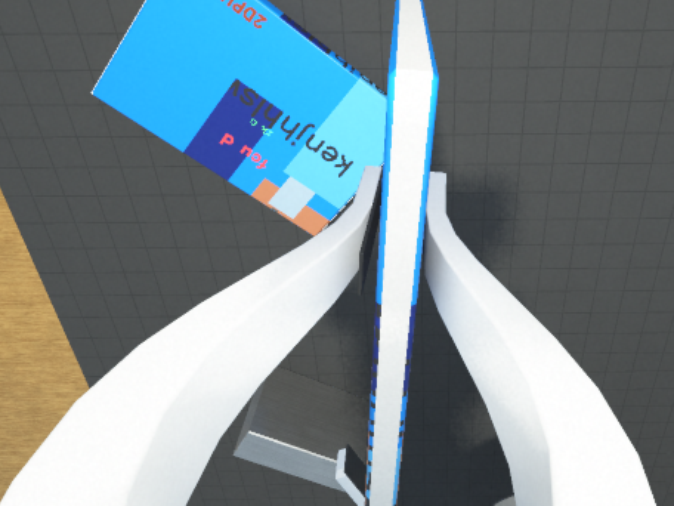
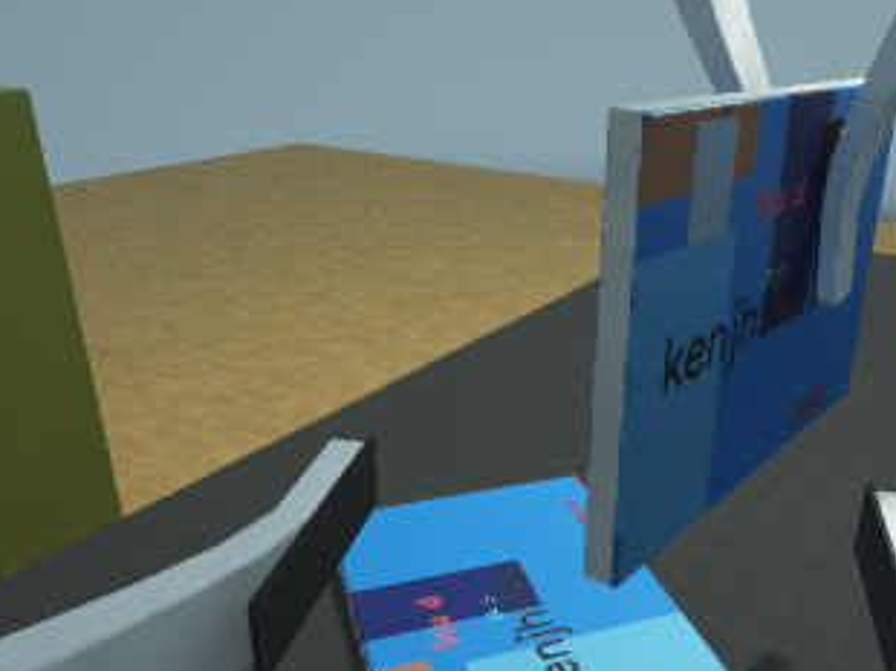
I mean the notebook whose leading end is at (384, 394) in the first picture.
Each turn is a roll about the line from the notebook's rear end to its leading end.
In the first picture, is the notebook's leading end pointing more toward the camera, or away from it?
Away
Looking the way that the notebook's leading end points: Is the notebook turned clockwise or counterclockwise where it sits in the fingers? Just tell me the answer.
Counterclockwise
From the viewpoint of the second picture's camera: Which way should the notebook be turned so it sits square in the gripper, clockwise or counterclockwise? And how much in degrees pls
5° counterclockwise
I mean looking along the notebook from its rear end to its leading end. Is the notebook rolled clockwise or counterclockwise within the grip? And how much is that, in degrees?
5° counterclockwise
